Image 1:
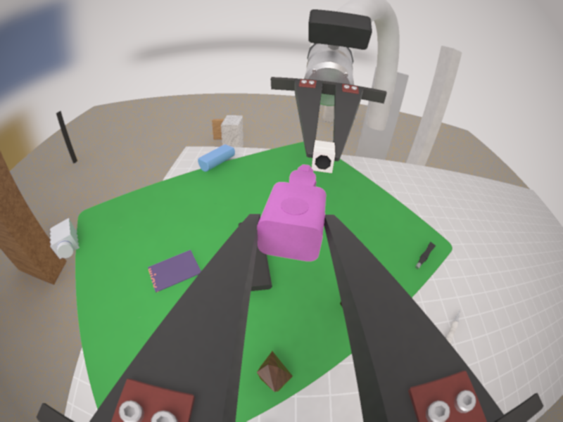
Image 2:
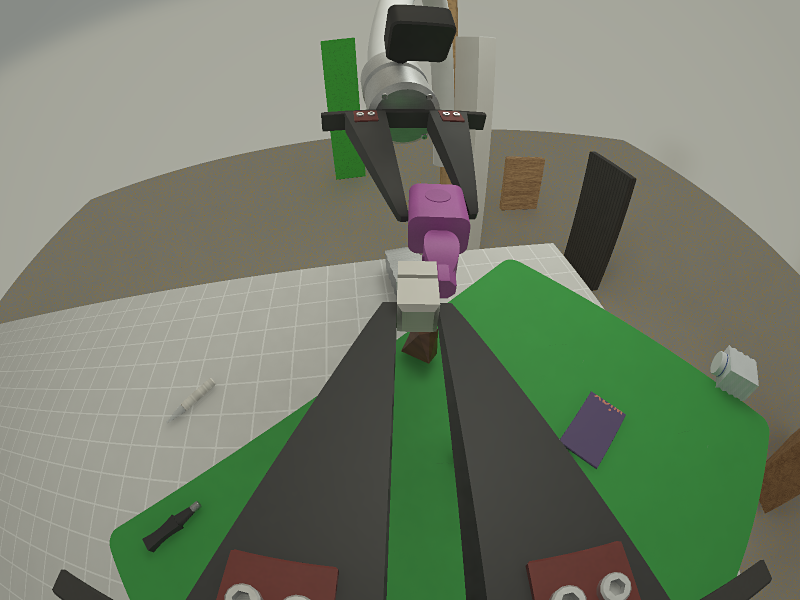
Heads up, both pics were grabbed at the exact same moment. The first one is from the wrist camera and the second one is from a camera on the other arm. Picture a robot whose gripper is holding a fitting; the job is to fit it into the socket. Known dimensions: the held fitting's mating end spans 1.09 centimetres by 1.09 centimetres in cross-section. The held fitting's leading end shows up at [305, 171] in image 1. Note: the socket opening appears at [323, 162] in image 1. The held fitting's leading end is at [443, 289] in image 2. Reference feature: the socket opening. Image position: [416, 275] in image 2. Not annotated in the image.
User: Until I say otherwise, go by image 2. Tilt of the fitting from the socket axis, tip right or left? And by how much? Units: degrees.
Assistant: left, 1°
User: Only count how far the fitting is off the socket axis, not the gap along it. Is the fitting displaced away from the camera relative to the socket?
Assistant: Yes
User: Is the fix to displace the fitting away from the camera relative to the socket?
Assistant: No
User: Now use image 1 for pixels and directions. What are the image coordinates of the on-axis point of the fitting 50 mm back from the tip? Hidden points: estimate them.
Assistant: [295, 214]
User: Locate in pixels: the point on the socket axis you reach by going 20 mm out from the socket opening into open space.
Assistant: [322, 176]
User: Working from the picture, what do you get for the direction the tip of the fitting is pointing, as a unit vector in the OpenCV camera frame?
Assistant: [0.19, -0.60, 0.78]
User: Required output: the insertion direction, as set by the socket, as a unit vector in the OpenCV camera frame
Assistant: [0.18, -0.60, 0.78]
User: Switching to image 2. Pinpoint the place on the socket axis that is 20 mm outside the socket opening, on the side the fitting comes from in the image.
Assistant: [415, 244]
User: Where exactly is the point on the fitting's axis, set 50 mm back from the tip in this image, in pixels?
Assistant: [437, 222]
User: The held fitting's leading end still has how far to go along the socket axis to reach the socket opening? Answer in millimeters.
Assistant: 0.6 mm
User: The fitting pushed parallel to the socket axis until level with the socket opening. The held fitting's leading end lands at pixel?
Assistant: [443, 290]
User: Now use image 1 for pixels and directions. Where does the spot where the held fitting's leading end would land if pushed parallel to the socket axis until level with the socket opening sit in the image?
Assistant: [305, 171]
